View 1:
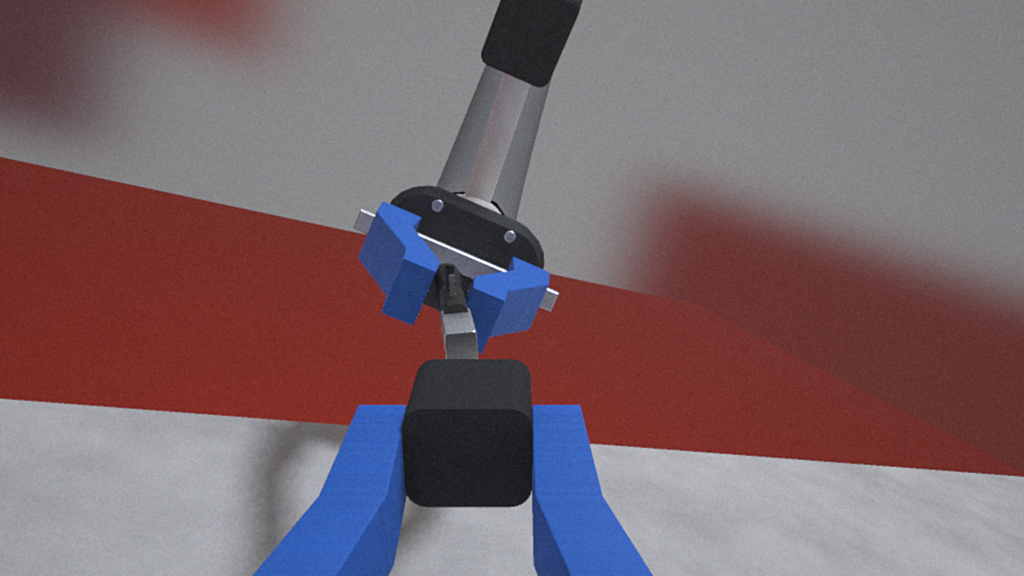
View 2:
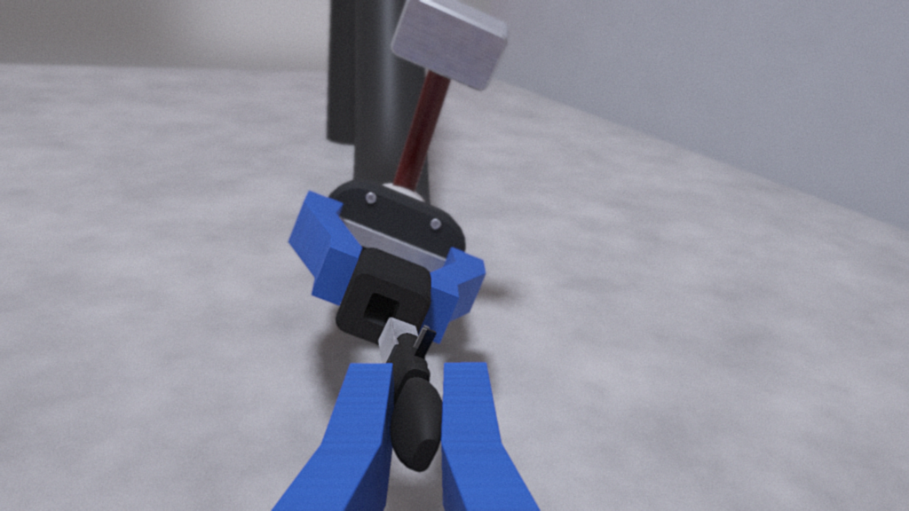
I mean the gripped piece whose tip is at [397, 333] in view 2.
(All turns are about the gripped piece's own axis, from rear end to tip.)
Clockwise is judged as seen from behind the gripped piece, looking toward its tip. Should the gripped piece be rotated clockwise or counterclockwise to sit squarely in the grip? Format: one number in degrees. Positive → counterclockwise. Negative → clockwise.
27
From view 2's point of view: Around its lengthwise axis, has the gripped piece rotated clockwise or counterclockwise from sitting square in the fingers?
Clockwise
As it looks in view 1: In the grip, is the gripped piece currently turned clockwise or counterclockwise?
Counterclockwise
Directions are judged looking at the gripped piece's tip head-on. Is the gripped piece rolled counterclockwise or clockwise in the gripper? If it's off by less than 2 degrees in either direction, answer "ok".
Counterclockwise
